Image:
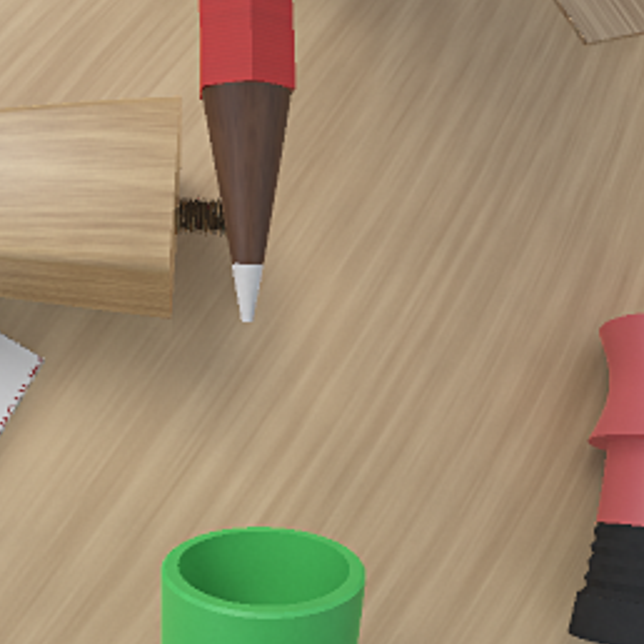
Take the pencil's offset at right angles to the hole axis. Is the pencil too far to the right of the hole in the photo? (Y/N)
N

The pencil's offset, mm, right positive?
-2.4 mm

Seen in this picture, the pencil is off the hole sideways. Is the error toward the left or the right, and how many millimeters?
Toward the left, 2.4 mm

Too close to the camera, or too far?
Too far.
